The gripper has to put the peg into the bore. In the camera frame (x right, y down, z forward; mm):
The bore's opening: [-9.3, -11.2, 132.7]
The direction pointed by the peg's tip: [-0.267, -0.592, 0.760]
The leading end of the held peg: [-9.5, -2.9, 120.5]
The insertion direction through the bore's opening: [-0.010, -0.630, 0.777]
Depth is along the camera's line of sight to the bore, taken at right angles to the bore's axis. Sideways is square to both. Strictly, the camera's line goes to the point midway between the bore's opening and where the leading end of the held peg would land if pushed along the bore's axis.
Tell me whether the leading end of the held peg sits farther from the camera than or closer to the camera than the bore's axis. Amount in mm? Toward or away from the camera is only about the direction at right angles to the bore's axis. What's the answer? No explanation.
1.3 mm closer
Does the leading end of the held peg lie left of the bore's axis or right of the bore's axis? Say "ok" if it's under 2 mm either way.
ok
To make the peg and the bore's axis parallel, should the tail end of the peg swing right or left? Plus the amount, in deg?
14.7 degrees left
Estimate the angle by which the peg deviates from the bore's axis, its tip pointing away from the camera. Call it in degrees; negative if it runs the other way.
2.8
